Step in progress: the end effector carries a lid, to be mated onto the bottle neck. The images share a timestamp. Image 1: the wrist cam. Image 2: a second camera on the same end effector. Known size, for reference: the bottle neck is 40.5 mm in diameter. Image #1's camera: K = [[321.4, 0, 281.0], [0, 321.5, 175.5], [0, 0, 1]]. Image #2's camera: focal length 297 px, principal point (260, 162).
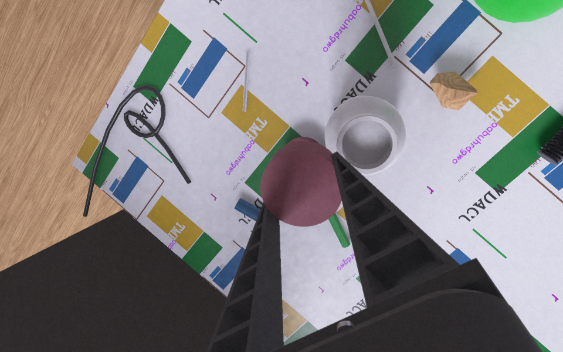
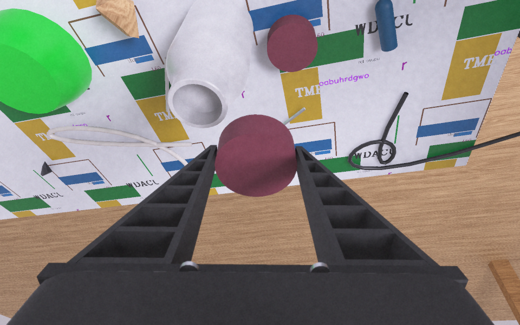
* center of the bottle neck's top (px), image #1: (366, 145)
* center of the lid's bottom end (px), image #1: (304, 177)
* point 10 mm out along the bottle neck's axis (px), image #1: (367, 147)
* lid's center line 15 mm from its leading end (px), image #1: (301, 186)
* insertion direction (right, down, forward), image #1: [0.21, -0.24, 0.95]
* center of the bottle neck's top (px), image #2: (197, 105)
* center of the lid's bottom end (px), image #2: (256, 147)
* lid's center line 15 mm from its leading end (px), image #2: (256, 162)
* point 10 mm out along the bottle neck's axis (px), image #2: (194, 114)
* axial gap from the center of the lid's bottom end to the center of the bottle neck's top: 28.7 mm
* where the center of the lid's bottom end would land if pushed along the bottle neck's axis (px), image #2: (257, 118)
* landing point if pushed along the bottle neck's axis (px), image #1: (309, 167)
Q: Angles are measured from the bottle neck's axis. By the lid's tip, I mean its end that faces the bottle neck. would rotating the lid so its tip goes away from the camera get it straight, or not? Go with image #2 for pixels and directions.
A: no
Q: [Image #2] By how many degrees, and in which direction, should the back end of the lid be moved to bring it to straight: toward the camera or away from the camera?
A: 8°, away from the camera
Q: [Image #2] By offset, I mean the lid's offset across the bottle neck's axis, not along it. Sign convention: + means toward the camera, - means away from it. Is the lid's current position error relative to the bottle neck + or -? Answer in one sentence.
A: The error is -.
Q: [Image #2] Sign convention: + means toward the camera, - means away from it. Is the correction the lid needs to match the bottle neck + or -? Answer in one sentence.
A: The correction is +.
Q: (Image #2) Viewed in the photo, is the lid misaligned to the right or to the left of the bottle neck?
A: Right
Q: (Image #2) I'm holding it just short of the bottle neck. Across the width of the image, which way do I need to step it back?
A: To the left.
